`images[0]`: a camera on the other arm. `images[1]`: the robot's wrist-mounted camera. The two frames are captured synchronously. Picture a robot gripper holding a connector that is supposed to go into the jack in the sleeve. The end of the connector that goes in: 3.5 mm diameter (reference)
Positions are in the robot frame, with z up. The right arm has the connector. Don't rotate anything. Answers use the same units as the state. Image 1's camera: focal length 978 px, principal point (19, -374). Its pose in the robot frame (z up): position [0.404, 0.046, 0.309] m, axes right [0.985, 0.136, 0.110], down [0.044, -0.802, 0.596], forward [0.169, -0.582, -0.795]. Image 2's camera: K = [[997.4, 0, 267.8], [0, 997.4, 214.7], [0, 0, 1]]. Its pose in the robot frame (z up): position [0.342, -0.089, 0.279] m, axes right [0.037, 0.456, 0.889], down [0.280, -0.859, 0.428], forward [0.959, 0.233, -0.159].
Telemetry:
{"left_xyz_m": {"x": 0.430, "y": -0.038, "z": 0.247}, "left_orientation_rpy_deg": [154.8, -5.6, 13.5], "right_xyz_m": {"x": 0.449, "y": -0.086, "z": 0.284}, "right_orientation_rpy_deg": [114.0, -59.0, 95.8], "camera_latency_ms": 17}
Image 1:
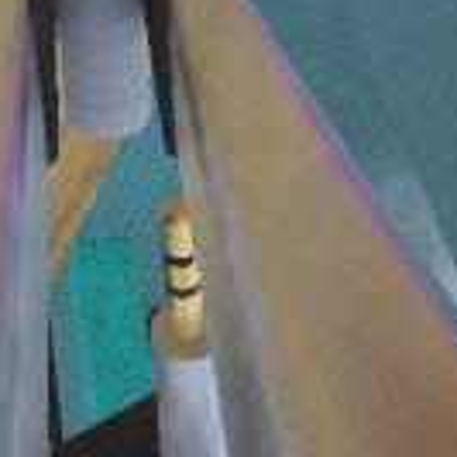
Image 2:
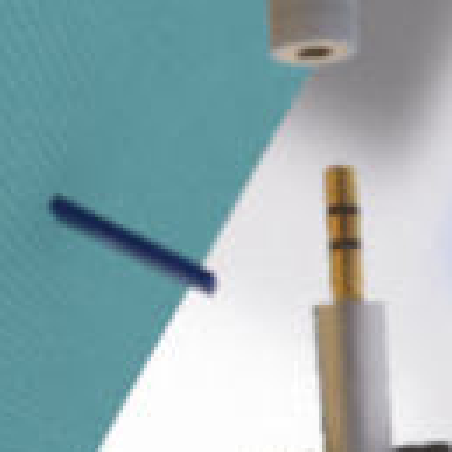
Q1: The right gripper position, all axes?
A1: {"x": 0.449, "y": -0.086, "z": 0.284}

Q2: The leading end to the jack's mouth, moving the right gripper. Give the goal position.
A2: {"x": 0.442, "y": -0.079, "z": 0.277}
